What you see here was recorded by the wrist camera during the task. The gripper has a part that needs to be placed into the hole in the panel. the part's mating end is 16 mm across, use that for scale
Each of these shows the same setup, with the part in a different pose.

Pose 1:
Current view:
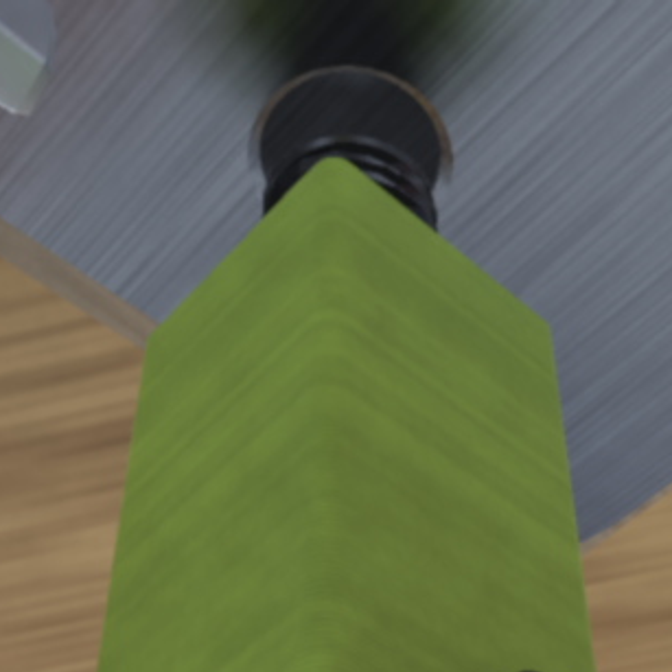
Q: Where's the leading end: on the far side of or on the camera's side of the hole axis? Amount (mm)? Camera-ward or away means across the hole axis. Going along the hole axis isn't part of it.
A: 0.0 mm
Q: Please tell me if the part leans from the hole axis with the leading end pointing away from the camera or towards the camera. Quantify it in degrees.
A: 0.0°
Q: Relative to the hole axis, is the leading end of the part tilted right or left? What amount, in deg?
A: 0.0°

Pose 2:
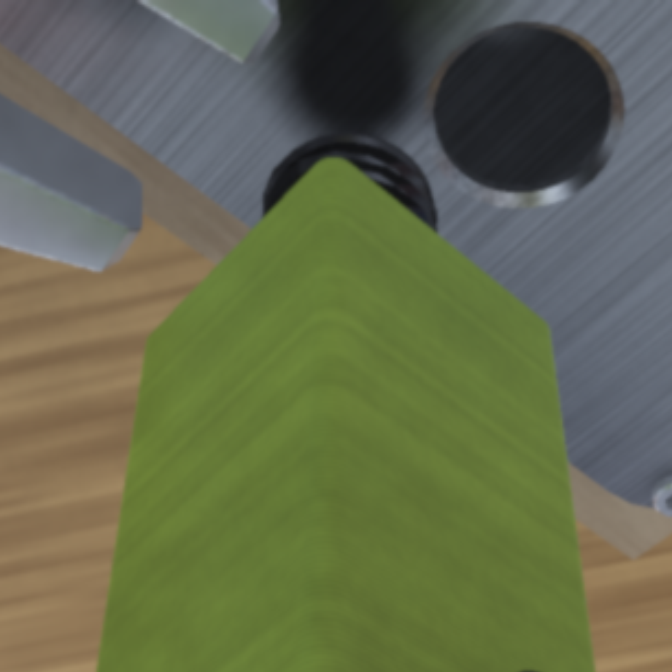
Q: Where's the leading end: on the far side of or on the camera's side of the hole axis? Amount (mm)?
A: Far side, 1.5 mm
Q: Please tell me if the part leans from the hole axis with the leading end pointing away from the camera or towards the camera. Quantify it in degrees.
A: Away, 0.8°
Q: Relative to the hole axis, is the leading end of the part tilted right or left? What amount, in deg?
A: Left, 0.3°

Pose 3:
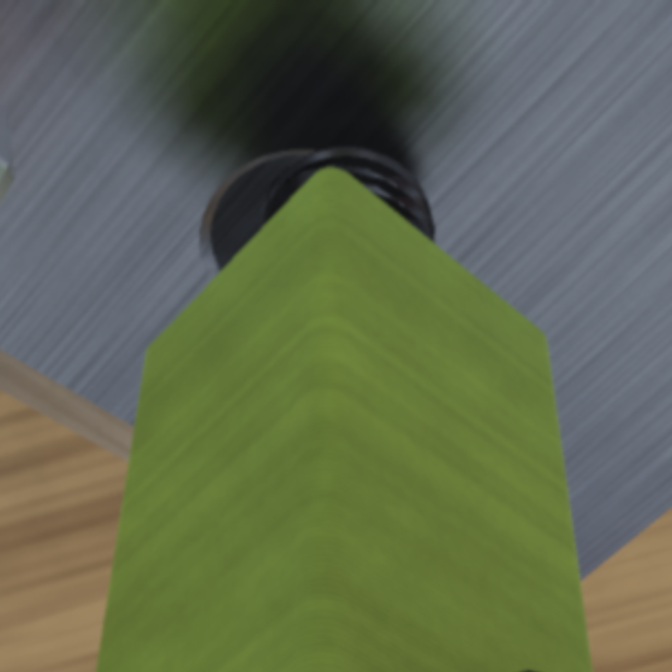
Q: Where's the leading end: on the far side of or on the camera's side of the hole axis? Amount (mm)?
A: Camera's side, 3.2 mm
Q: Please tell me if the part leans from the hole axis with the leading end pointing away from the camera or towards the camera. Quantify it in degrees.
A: Towards, 0.6°
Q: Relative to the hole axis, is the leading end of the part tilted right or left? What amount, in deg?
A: Right, 5.2°

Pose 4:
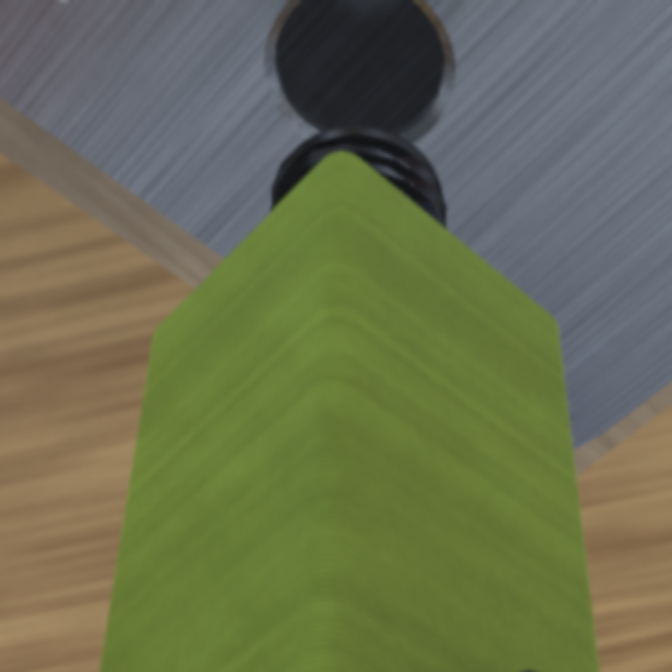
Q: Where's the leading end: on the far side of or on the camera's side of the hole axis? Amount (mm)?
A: Far side, 0.2 mm
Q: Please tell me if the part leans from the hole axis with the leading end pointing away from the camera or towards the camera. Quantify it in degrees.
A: Towards, 0.3°
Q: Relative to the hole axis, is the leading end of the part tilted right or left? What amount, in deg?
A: Right, 0.4°

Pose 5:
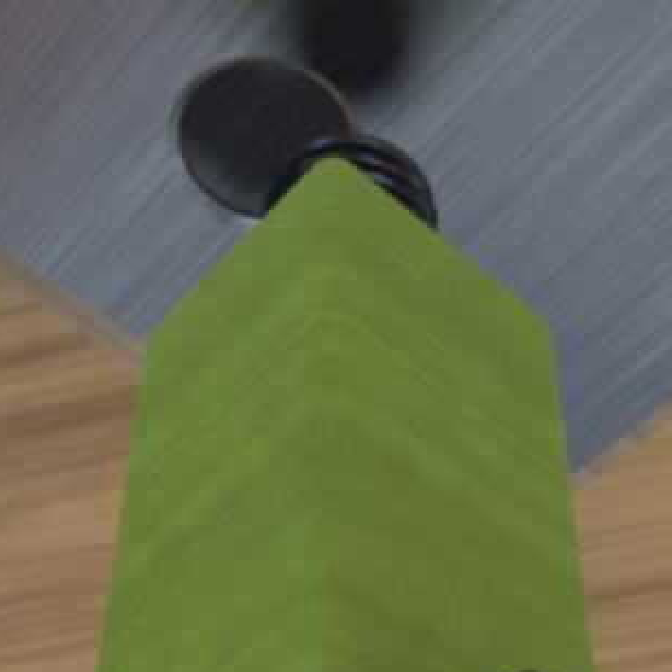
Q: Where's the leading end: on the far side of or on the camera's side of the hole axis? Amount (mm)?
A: Camera's side, 3.6 mm
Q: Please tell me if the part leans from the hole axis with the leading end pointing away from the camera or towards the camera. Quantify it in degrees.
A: 0.0°
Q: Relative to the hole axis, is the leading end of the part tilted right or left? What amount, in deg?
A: 0.0°

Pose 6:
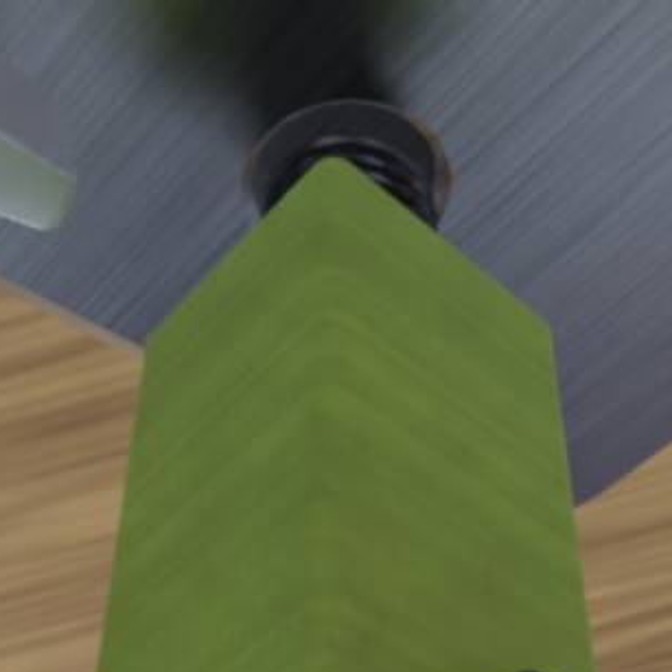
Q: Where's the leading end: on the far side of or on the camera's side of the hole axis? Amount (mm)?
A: 0.0 mm
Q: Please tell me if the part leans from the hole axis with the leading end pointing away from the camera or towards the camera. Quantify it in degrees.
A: Away, 8.6°
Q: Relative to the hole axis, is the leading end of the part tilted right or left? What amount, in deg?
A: Right, 5.8°

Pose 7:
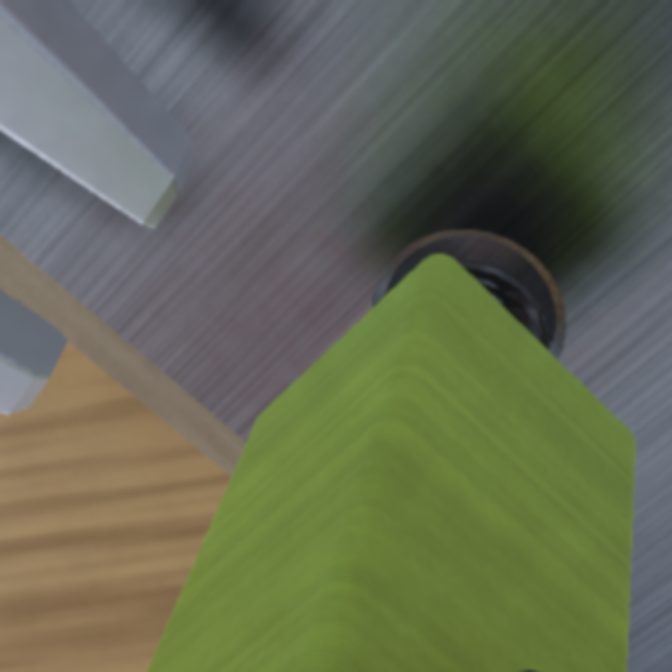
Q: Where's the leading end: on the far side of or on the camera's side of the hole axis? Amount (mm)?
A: Camera's side, 0.2 mm
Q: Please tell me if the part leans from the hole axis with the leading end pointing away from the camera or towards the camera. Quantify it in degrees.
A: 0.0°
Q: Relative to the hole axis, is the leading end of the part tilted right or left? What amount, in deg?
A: 0.0°

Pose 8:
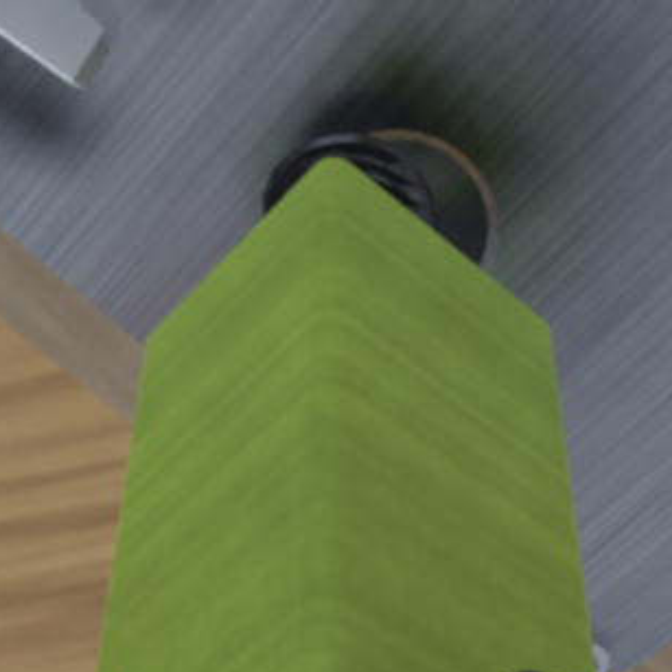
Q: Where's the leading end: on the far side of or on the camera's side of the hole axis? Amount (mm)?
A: Camera's side, 3.5 mm
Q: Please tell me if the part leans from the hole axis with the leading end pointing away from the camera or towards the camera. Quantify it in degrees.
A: Towards, 14.1°
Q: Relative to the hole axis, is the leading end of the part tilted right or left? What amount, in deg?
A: Left, 8.1°
